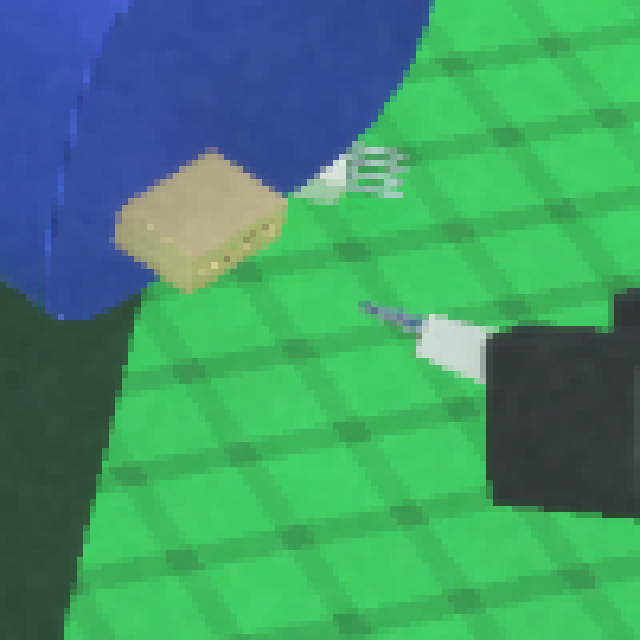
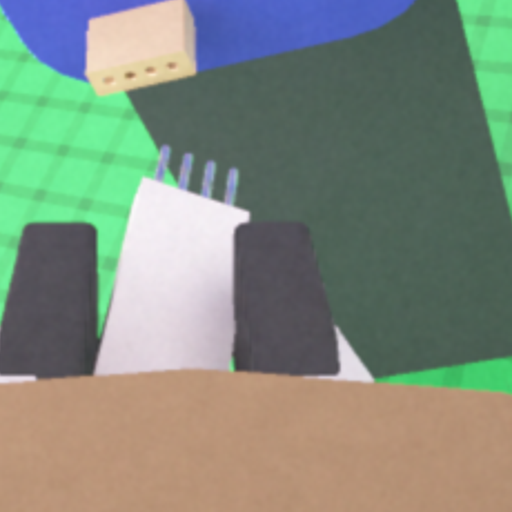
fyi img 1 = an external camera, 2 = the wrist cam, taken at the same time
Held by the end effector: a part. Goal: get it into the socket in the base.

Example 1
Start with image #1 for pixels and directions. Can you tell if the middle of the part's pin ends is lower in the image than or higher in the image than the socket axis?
higher

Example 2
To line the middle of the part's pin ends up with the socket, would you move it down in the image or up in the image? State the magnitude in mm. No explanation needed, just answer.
2.6 mm down

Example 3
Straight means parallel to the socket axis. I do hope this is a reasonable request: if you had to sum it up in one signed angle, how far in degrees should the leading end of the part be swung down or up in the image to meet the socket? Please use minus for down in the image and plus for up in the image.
+9°

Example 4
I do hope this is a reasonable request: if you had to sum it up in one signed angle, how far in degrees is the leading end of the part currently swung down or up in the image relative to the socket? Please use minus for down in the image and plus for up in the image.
-9°
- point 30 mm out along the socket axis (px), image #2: [137, 313]

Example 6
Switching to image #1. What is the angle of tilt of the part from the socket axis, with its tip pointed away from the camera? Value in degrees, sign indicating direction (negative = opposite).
15
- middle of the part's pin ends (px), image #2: [199, 160]
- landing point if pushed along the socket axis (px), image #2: [197, 75]

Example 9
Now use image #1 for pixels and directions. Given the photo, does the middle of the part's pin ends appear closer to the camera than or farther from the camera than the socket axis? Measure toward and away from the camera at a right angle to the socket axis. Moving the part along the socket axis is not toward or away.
farther

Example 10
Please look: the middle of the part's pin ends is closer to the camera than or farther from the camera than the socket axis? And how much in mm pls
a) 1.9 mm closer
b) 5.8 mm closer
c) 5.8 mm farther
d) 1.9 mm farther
c
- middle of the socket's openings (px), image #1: [238, 248]

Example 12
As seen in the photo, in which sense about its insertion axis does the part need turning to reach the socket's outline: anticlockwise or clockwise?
anticlockwise

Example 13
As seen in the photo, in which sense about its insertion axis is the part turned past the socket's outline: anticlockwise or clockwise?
clockwise
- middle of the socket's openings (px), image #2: [140, 73]
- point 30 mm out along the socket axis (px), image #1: [524, 444]
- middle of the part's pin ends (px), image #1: [390, 313]
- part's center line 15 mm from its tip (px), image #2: [181, 258]

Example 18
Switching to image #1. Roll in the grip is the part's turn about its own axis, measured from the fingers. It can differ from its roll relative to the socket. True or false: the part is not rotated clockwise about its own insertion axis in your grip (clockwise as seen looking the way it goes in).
False

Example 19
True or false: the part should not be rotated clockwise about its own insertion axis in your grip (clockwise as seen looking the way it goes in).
True
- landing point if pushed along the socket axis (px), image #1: [279, 238]
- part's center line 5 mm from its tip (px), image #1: [437, 333]
